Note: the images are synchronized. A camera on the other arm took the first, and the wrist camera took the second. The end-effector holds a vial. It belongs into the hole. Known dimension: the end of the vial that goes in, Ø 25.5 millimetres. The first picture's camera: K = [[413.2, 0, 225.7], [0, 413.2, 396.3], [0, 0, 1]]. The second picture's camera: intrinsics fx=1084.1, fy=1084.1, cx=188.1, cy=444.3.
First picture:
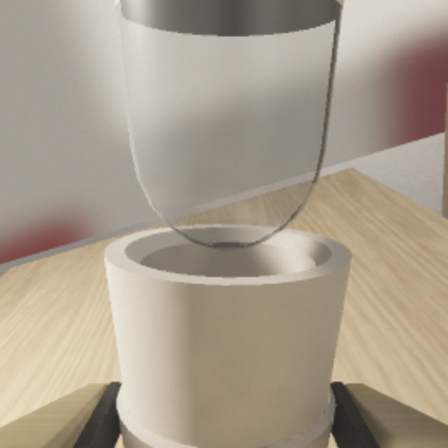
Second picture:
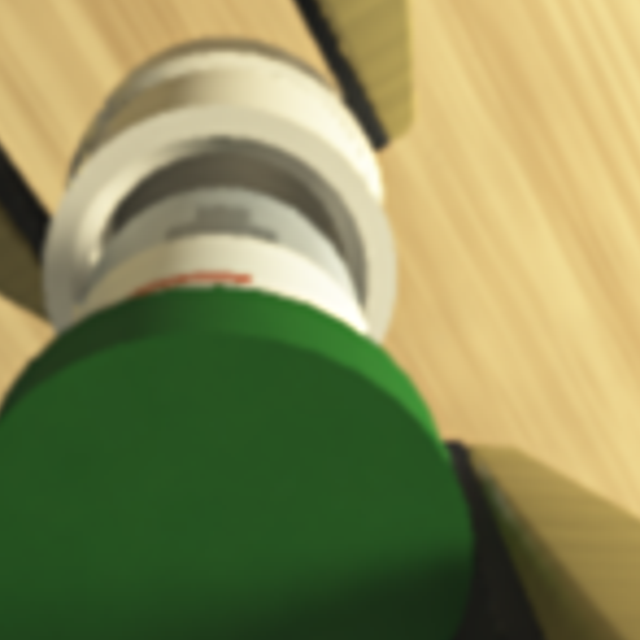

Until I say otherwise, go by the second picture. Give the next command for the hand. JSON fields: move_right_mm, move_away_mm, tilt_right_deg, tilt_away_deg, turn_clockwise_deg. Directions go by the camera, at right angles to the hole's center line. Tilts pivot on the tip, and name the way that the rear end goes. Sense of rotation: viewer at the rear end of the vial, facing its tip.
{"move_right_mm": -0.1, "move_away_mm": 0.1, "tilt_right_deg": 0, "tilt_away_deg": 0, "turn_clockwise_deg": 0}
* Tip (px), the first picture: [227, 246]
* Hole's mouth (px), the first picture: [228, 247]
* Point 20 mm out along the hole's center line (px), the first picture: [230, 79]
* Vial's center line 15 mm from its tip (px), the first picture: [228, 126]
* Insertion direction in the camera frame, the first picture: [-0.01, 0.84, 0.54]
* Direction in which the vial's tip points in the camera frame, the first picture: [-0.01, 0.84, 0.54]
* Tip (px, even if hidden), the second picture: [219, 286]
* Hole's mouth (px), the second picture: [218, 286]
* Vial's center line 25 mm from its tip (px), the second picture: [216, 385]
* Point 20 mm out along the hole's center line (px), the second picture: [215, 362]
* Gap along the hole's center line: 0.2 mm
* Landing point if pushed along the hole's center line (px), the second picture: [219, 286]
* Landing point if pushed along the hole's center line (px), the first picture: [227, 247]
